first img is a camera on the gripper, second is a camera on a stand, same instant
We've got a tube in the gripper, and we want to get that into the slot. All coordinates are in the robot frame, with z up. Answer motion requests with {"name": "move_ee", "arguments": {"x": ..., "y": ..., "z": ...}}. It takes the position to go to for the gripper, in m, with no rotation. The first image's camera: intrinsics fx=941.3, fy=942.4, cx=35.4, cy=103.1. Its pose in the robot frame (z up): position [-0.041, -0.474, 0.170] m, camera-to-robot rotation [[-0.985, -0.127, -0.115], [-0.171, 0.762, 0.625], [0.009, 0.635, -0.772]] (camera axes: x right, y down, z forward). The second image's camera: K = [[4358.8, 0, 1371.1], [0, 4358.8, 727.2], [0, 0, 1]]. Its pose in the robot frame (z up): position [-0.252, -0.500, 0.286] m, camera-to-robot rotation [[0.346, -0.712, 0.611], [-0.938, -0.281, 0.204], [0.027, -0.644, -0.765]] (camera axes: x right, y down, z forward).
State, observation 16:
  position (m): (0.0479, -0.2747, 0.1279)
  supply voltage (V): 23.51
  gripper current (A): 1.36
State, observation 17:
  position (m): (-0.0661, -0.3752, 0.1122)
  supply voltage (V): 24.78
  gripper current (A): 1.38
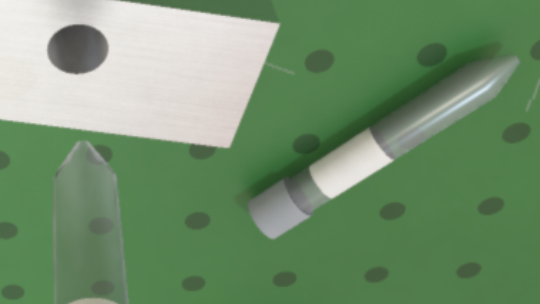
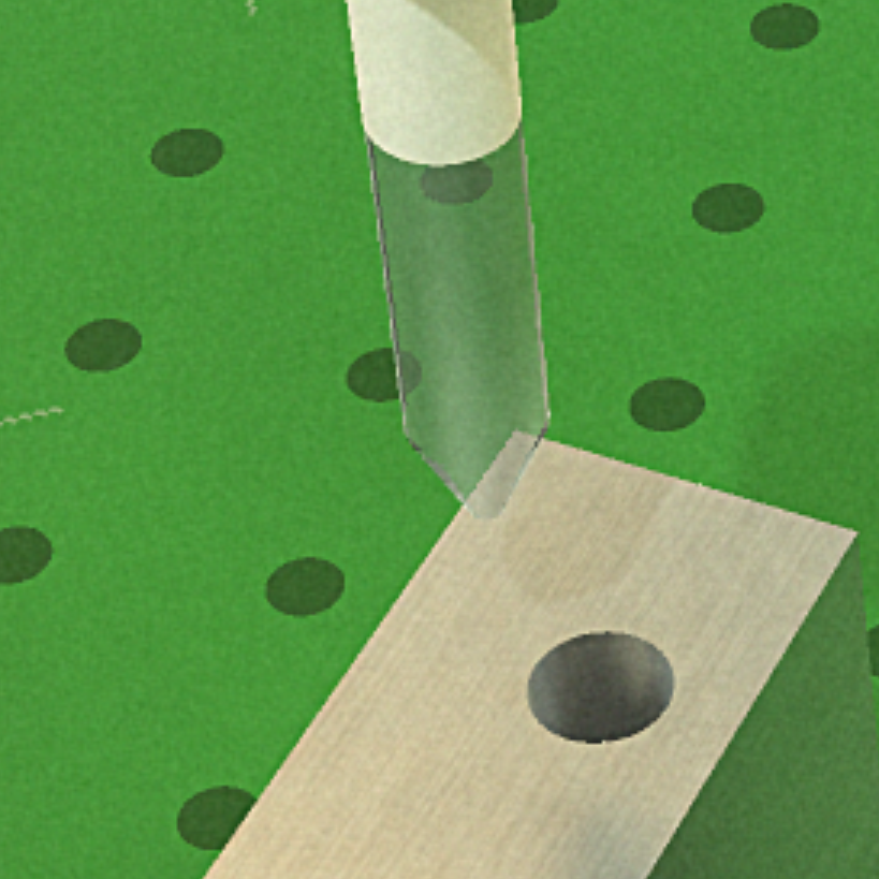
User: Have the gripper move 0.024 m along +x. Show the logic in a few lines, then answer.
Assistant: Now at (-0.0661, -0.3752, 0.1122)
Move by (0.0240, 0.0000, 0.0000)
x: -0.0661 + 0.0240 = -0.0421
y: -0.3752 + 0.0000 = -0.3752
z: 0.1122 + 0.0000 = 0.1122
Final answer: {"name": "move_ee", "arguments": {"x": -0.0421, "y": -0.3752, "z": 0.1122}}
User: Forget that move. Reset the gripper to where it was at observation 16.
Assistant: {"name": "move_ee", "arguments": {"x": 0.0479, "y": -0.2747, "z": 0.1279}}
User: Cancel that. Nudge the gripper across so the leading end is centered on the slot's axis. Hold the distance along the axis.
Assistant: {"name": "move_ee", "arguments": {"x": -0.0648, "y": -0.3815, "z": 0.1122}}
